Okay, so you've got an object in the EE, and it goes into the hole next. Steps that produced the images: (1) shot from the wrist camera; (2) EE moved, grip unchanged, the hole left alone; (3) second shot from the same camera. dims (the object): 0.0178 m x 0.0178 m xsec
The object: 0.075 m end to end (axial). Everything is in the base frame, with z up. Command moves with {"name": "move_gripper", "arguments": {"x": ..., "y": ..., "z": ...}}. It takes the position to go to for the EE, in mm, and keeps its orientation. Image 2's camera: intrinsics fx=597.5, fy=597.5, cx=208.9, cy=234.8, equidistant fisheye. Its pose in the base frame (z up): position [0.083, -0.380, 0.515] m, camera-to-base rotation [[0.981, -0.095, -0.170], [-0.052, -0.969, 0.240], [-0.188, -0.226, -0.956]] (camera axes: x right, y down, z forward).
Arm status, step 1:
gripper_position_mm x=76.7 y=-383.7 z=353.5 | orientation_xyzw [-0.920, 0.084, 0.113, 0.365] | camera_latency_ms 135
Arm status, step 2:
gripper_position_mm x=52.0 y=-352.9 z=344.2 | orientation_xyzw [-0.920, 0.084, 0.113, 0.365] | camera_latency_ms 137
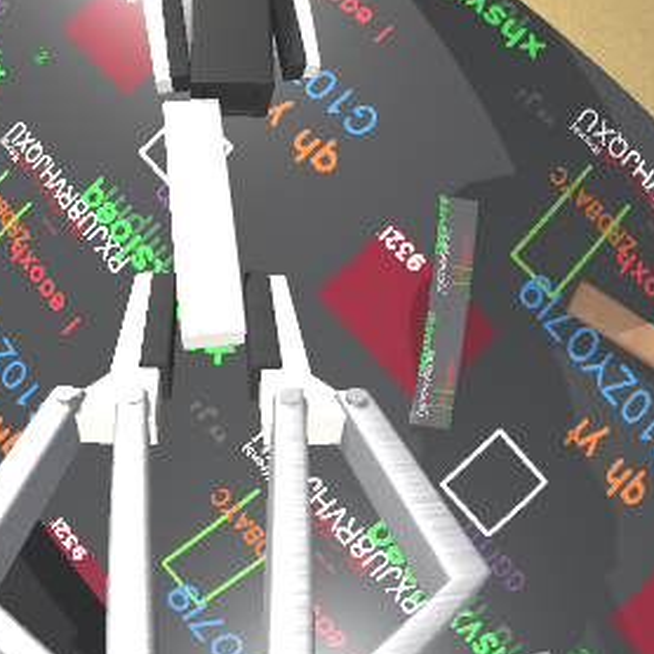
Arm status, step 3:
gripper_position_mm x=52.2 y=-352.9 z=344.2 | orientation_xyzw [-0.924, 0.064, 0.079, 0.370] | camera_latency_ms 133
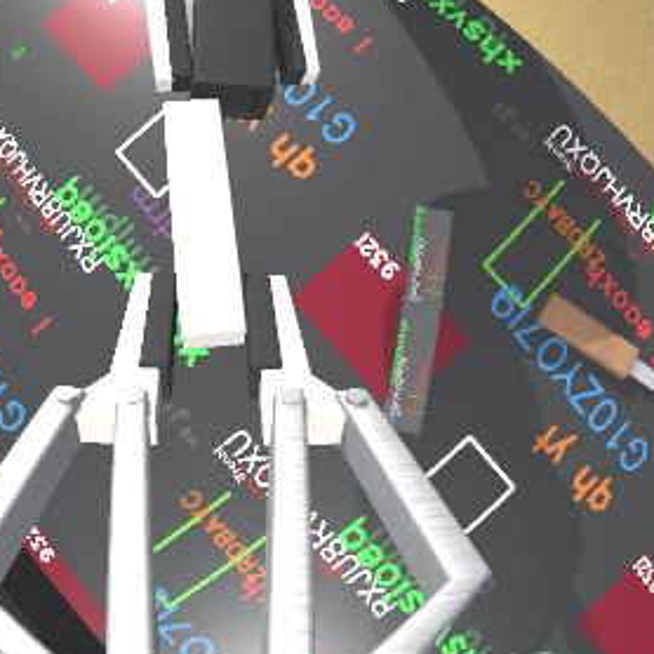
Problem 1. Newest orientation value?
[-0.924, 0.064, 0.079, 0.370]
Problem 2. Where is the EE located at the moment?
x=52.2 y=-352.9 z=344.2
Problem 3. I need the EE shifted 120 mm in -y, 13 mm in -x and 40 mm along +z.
{"name": "move_gripper", "arguments": {"x": 39.2, "y": -472.9, "z": 384.2}}
